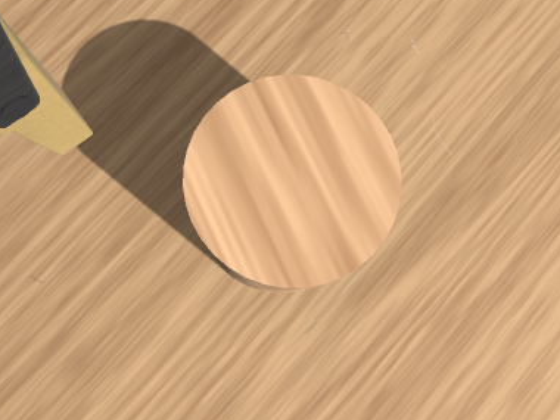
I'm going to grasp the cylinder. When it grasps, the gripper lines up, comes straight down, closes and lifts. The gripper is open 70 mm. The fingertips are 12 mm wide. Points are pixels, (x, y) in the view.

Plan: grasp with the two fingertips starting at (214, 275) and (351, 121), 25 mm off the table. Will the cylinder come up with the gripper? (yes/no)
yes
